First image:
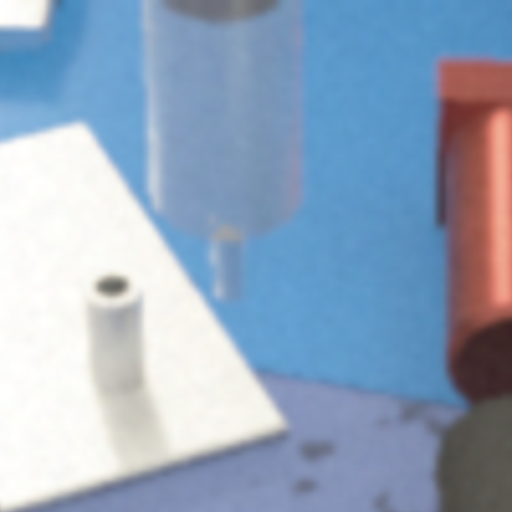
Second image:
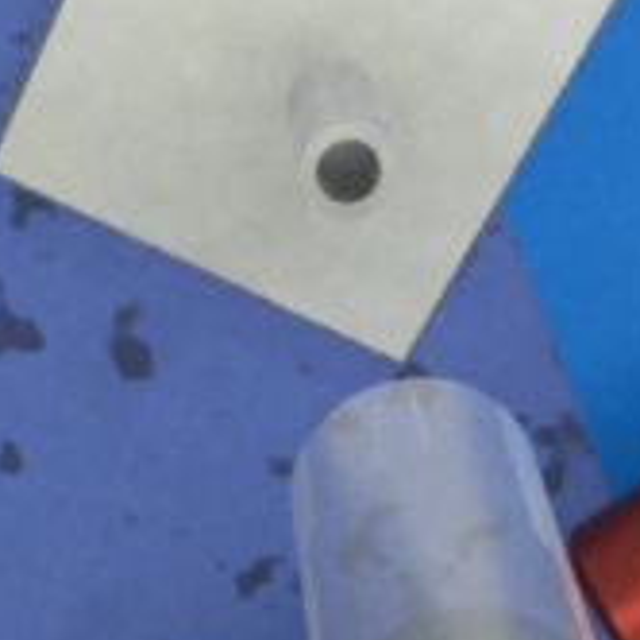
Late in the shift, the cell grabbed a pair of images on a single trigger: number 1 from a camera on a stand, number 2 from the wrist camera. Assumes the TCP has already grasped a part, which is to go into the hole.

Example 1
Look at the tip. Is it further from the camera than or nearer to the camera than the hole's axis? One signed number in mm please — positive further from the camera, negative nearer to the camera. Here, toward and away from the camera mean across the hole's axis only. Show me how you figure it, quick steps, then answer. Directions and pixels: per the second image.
The second image: tip at (392, 400), hole at (348, 171)
The first image: tip at (229, 294), hole at (112, 286)
Let g be the gap along the axis, d the offset away from the second image's camera, and s the offset to the right in the second image
s ≈ -0.7 mm
In the second image it looks 17.7 mm out along the axis: 0.36 g + 0.93 d + 0.01 s = 17.7
In the first image it looks -1.7 mm out along the axis: 0.79 g - 0.29 d + 0.54 s = -1.7
Solving: g = 4.7 mm, d = 17.2 mm
Answer: +17.2
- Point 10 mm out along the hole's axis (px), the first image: (108, 221)
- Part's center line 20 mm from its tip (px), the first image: (226, 160)
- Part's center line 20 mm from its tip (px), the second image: (421, 525)
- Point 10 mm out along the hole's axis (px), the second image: (360, 222)
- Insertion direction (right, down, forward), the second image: [-0.07, -0.61, 0.79]
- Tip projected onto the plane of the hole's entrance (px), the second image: (386, 374)
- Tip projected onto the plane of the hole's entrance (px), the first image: (230, 324)
